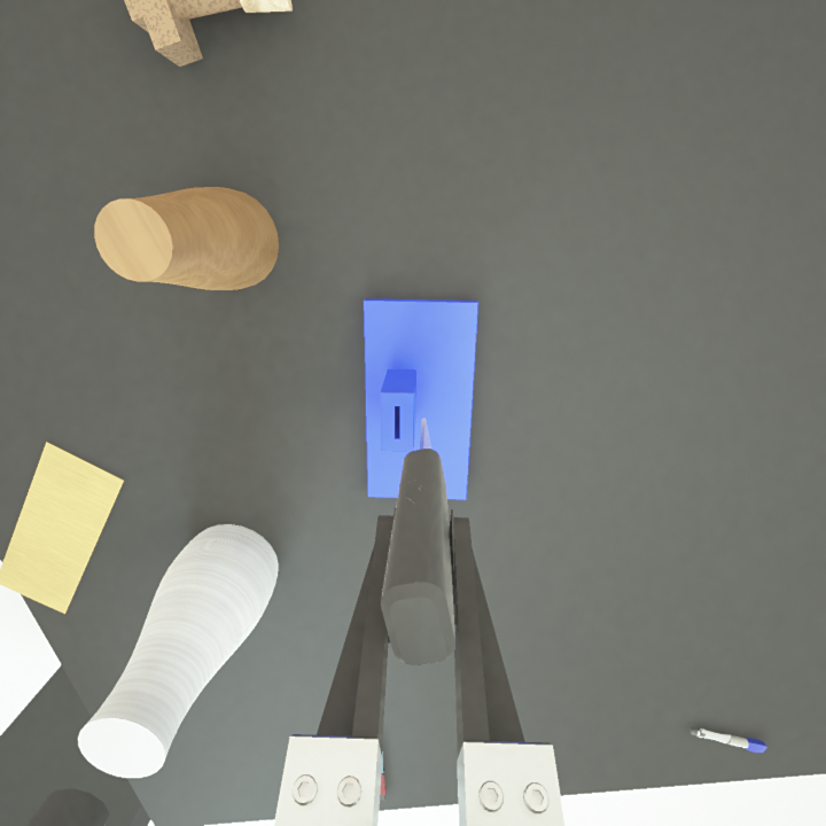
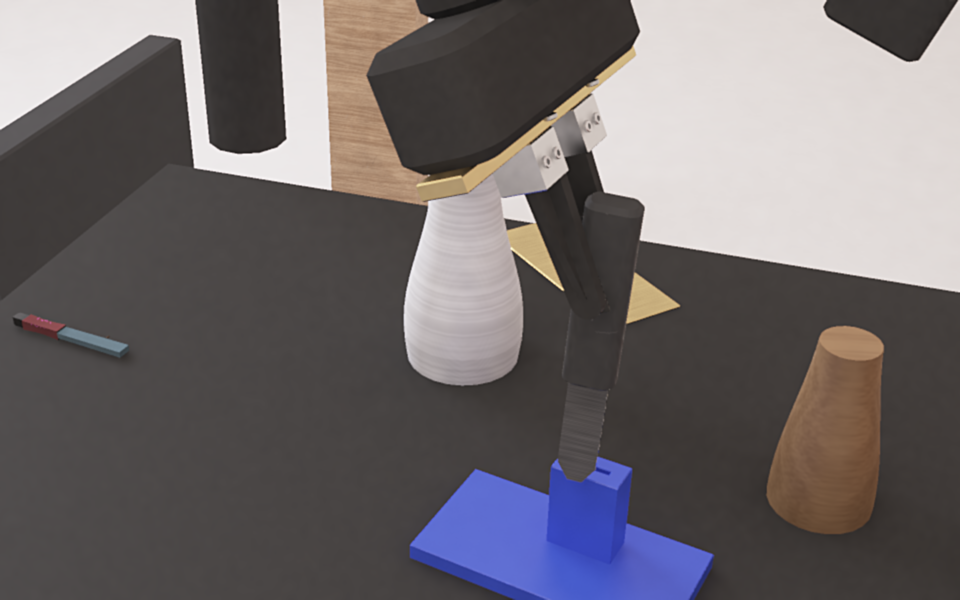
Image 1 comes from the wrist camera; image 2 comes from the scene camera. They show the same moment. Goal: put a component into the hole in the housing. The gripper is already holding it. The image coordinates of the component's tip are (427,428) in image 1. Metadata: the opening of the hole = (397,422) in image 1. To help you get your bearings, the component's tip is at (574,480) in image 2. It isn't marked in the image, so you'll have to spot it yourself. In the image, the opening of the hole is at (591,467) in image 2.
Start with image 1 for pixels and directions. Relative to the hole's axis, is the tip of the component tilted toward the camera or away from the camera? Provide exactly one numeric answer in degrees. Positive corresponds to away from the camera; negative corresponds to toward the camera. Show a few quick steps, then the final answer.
Tip at (427,428)
50 mm back along its center line: (425,474)
If it were straight, that would be at (426,480)
The difference has a component of 6.5 px toward the camera
At about 2.46 px/mm, that's 6.5 / 2.46 = 2.6 mm
Its rear end leans asin(2.6 / 50) = 3° that way, so its tip points away from the camera
So: 3
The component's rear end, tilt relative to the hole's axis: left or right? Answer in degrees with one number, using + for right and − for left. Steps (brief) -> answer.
Tip at (427,428)
50 mm back along its center line: (425,474)
If it were straight, that would be at (426,480)
The difference has a component of 2.2 px left
At about 2.76 px/mm, that's 2.2 / 2.76 = 0.8 mm
Its rear end leans asin(0.8 / 50) = 1° that way, so its tip points right
So: -1
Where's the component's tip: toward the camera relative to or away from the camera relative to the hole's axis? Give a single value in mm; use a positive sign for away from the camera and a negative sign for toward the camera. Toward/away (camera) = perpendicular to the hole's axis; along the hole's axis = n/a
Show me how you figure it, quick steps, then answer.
Image 1: tip at (427,428), hole at (397,422)
Image 2: tip at (574,480), hole at (591,467)
Let g be the gap along the axis, d the offset away from image 1's camera, and s the offset to the right in image 1
s ≈ 14.1 mm
In image 1 it looks 0.4 mm out along the axis: 0.37 g + 0.92 d - 0.08 s = 0.4
In image 2 it looks -5.9 mm out along the axis: 0.78 g + 0.26 d - 0.57 s = -5.9
Solving: g = 2.5 mm, d = 0.6 mm
So: 0.6
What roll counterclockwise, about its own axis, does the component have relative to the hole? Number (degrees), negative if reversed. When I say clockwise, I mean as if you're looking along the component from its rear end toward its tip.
12
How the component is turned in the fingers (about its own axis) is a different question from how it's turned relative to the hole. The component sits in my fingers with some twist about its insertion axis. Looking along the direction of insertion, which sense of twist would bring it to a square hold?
Clockwise
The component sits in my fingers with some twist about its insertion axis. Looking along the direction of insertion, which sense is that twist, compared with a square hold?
Counterclockwise
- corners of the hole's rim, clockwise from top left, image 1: (394,406), (399,406), (399,439), (394,438)
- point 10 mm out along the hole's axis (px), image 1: (395,431)
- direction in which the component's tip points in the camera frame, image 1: [0.04, -0.30, 0.95]
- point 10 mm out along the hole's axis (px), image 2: (593,447)
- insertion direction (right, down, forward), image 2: [-0.02, 0.85, 0.52]
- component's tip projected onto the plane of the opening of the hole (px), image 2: (573,484)
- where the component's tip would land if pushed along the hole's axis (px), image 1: (427,426)
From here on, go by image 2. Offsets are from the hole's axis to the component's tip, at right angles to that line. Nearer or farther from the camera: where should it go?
farther
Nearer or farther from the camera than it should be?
nearer
